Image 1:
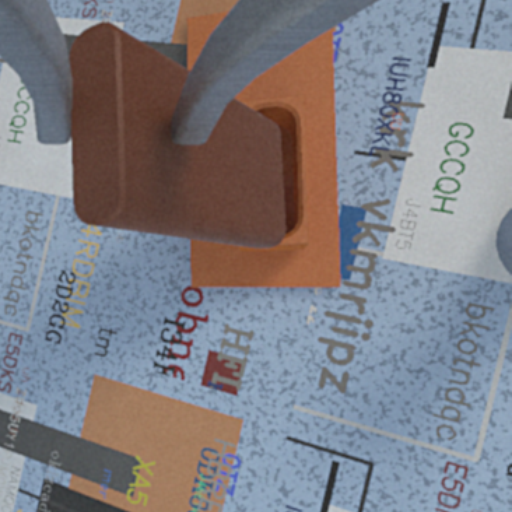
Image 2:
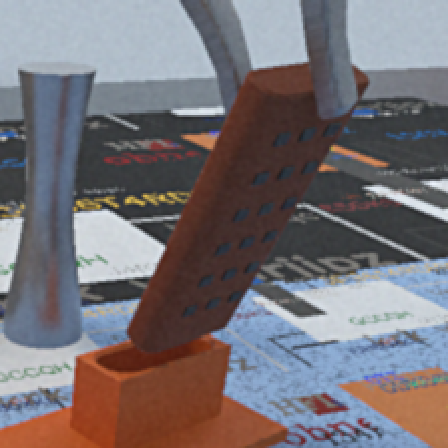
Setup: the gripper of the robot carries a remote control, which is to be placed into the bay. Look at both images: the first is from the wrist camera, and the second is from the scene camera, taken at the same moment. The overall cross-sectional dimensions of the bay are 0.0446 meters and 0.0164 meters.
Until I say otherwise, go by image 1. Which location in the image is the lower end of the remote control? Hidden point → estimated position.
[262, 184]

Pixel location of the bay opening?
[271, 170]

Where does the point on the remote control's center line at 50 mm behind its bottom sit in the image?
[187, 157]

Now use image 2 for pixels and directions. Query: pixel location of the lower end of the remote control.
[177, 328]

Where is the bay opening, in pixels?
[155, 349]

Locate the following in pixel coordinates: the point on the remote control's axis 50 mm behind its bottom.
[244, 202]

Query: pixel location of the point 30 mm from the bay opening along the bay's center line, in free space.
[166, 263]

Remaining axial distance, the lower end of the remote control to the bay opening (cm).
0.73 cm

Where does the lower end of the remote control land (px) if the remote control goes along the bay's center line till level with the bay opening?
[174, 348]

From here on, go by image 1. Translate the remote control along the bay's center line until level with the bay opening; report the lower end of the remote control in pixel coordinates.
[262, 188]

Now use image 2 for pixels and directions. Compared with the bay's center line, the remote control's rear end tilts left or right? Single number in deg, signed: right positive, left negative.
16

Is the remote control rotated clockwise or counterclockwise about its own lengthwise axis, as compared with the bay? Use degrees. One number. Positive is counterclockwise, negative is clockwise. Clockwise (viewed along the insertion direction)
2

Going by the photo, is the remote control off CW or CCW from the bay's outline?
It's off 2° CCW.

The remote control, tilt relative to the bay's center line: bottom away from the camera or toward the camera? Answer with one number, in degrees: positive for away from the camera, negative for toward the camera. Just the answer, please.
15

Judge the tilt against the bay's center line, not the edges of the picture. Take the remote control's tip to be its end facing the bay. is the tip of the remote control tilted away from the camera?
yes

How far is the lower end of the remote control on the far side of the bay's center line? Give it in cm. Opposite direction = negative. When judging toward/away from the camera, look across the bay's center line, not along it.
0.23

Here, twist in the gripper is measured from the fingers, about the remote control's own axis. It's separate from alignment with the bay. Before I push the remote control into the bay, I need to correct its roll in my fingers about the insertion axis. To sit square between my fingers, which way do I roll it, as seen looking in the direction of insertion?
Clockwise

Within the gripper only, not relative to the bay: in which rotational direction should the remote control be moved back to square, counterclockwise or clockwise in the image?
Clockwise

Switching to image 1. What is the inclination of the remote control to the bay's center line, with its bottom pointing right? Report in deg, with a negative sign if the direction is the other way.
22

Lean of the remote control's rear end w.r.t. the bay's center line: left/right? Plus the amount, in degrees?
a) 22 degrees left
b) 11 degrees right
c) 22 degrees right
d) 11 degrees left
a
